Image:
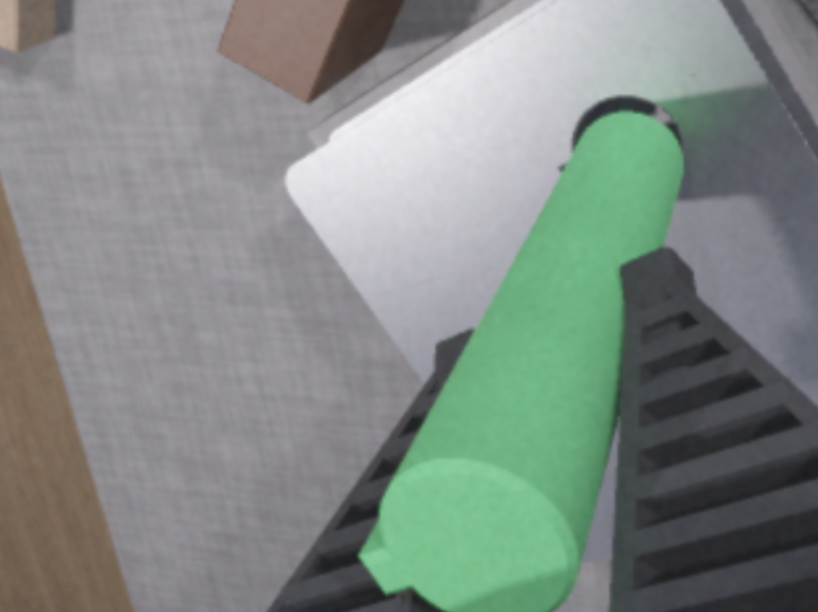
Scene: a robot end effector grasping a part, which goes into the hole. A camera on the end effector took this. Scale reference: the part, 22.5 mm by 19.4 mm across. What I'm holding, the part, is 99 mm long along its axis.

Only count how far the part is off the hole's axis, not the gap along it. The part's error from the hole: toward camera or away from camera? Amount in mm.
Away from camera, 1 mm.

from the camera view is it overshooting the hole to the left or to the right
to the right

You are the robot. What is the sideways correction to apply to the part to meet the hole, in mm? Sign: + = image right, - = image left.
-1 mm

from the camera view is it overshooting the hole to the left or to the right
to the right
